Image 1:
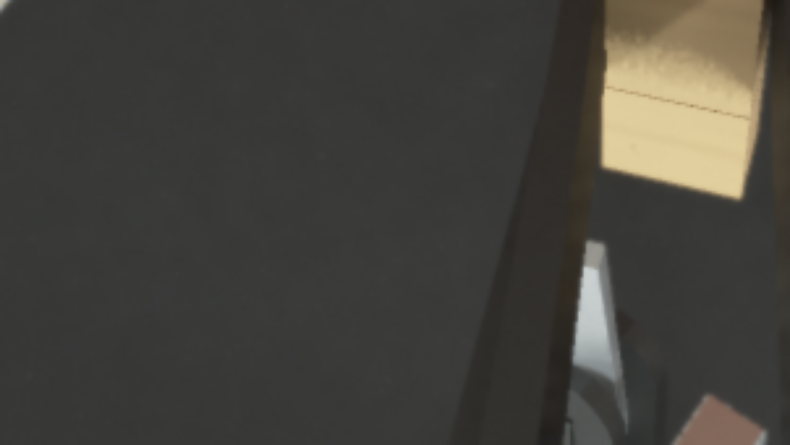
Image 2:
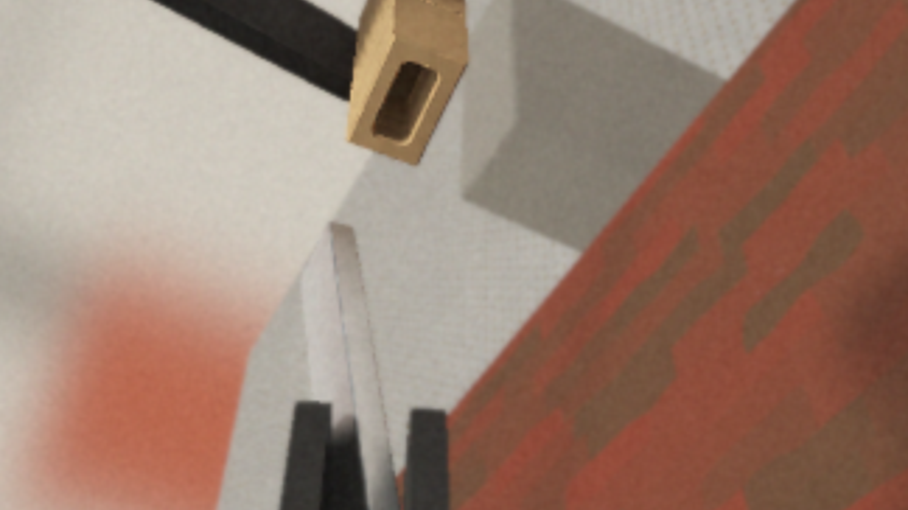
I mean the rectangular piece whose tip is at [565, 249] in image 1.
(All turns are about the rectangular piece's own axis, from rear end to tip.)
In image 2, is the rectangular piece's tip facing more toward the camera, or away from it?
Away
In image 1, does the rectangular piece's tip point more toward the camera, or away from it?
Toward
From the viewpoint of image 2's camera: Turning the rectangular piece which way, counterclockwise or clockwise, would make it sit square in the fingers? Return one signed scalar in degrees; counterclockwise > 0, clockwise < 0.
+20
